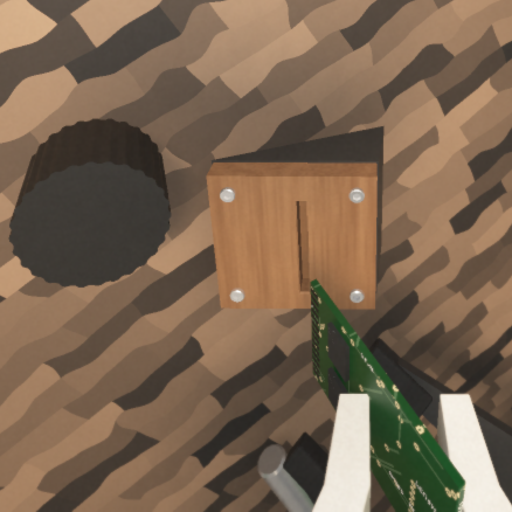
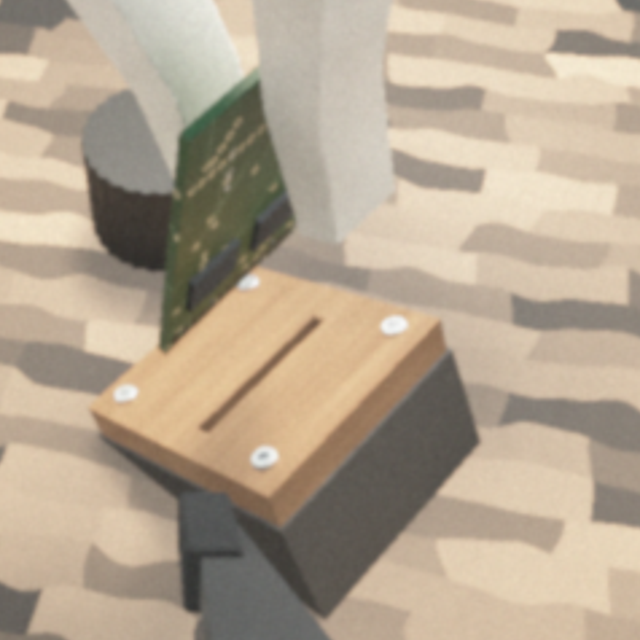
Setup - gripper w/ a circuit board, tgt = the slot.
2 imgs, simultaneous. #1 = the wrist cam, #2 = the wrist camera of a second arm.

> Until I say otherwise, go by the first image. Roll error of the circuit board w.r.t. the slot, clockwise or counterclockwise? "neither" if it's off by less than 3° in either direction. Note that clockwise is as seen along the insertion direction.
neither
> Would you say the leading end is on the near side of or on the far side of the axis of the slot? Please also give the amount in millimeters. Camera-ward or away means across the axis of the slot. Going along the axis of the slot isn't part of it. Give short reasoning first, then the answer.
The first image: leading end at [314, 327], slot at [303, 249]
The second image: leading end at [226, 289], slot at [261, 372]
Let g be the gap along the axis, d the offset away from the first image's camera, and s the offset to the right in the first image
s ≈ 5.7 mm
In the first image it looks 17.3 mm out along the axis: 0.64 g + 0.77 d - 0.02 s = 17.3
In the second image it looks 13.9 mm out along the axis: 0.78 g - 0.28 d - 0.55 s = 13.9
Solving: g = 23.1 mm, d = 3.4 mm
Final answer: 3.4 mm to the far side
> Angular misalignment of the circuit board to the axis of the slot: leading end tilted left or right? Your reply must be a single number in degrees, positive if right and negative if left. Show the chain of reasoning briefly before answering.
Leading end at [314, 327]
30 mm back along its center line: [385, 436]
If it were straight, that would be at [299, 457]
The difference has a component of 85.0 px right
At about 5.14 px/mm, that's 85.0 / 5.14 = 16.5 mm
Its tail end leans asin(16.5 / 30) = 33° that way, so its leading end points left
Final answer: -33
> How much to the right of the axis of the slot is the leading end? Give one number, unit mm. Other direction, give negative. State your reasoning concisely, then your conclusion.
Leading end at [314, 327], slot at [303, 249]
Gap along the axis ≈ 23.1 mm
Pushed straight in, it lands at [321, 261]
Its miss has a component of 20.0 px right
Scale that way ≈ 3.5 px/mm
Offset = 20.0 / 3.5 = 5.7 mm
Final answer: 5.7
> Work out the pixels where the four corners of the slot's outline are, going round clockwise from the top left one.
[296, 202], [305, 202], [309, 292], [300, 292]
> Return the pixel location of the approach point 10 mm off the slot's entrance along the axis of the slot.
[298, 274]
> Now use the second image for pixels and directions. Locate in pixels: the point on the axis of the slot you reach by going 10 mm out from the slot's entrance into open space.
[245, 328]
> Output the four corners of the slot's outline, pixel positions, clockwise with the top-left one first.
[196, 427], [311, 316], [322, 319], [207, 432]
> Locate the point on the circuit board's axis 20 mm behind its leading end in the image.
[242, 215]
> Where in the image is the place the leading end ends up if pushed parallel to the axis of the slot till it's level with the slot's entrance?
[266, 396]
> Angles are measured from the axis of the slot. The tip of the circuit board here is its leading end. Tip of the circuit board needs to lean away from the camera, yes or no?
No
